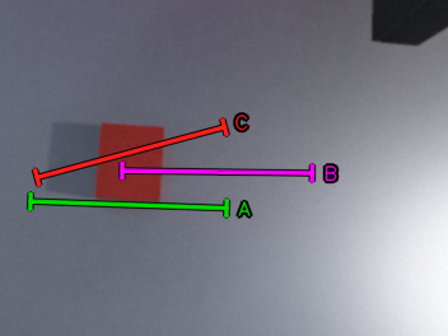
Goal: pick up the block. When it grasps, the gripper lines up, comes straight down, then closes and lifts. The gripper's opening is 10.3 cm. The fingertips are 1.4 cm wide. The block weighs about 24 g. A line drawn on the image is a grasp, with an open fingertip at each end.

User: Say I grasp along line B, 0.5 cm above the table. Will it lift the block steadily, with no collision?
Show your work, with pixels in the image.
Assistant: Open fingertips: (122, 170) and (312, 173)
Way in: a finger hits the block at (119, 180).
Answer: No.
